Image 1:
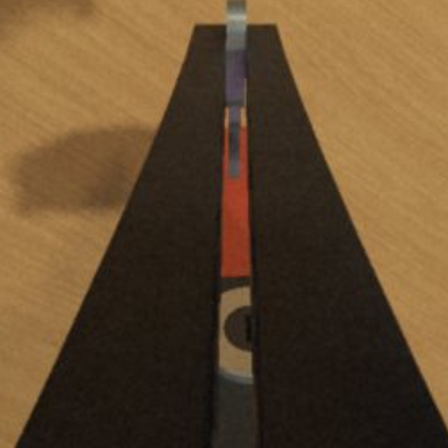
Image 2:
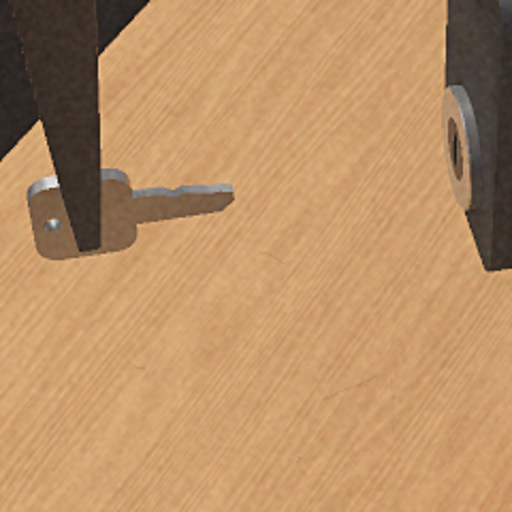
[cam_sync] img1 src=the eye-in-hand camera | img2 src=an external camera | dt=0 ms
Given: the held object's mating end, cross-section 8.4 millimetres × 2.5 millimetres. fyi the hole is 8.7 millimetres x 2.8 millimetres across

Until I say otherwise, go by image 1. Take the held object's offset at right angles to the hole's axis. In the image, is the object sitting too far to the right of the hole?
No

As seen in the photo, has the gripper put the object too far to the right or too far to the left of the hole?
It has put it too far to the left.

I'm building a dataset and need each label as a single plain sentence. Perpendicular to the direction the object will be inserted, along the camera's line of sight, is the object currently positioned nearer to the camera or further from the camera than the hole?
It is positioned nearer to the camera.
